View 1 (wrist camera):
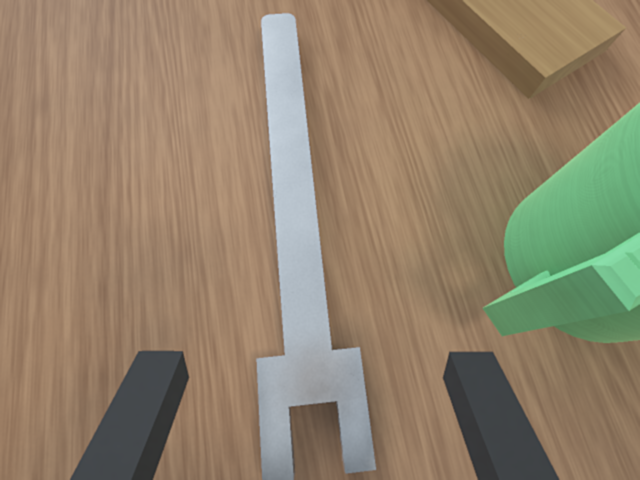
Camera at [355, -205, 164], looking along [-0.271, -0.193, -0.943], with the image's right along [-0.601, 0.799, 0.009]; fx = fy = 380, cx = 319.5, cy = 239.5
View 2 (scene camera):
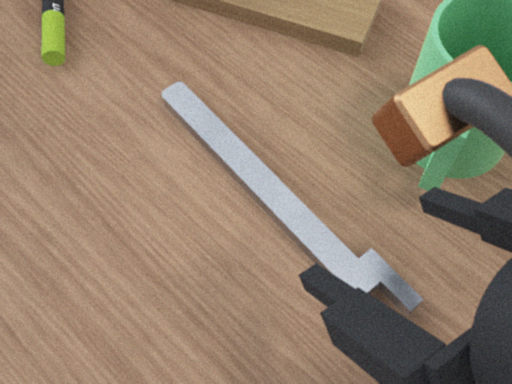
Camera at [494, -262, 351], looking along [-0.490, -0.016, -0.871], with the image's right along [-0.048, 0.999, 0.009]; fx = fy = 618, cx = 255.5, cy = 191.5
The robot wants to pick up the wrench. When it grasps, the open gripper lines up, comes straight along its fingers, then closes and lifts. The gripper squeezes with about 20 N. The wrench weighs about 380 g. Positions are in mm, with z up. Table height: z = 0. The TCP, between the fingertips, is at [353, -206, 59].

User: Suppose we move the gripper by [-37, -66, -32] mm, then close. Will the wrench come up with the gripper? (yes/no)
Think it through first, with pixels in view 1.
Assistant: Open fingertips: [157, 183] and [325, 184]
Their height above the table: 27 mm
Way in: clear.
Between the pads: nothing. They close 16 mm to the side of it.
Answer: no
